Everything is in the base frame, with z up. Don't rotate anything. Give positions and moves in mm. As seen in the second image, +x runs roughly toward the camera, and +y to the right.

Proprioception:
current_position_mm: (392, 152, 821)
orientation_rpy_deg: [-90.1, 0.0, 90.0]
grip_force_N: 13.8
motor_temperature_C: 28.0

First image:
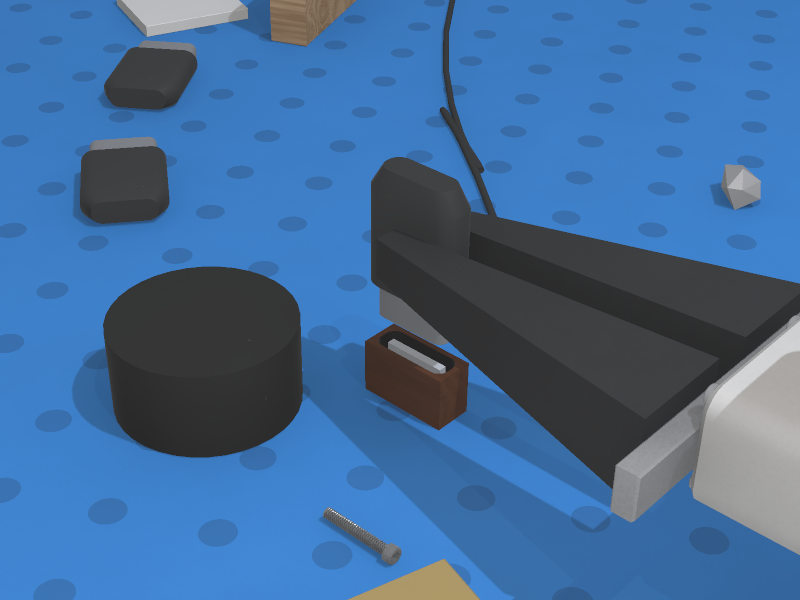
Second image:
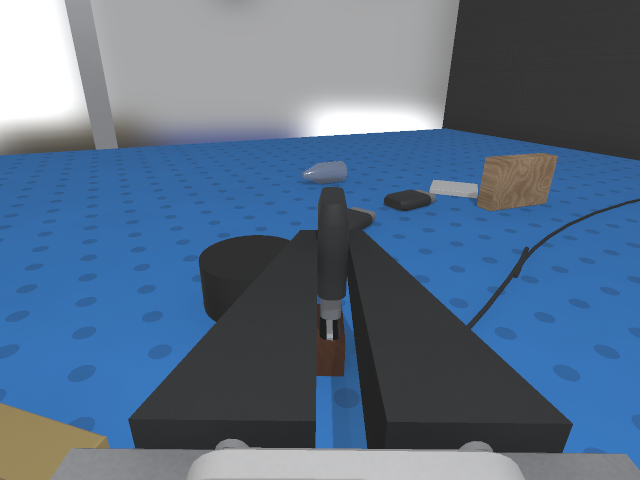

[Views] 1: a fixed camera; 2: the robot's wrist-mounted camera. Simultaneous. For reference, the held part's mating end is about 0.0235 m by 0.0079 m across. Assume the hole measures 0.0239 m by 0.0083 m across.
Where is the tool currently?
(392, 152, 821)
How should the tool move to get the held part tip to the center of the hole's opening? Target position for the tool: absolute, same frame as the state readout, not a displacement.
(392, 152, 812)
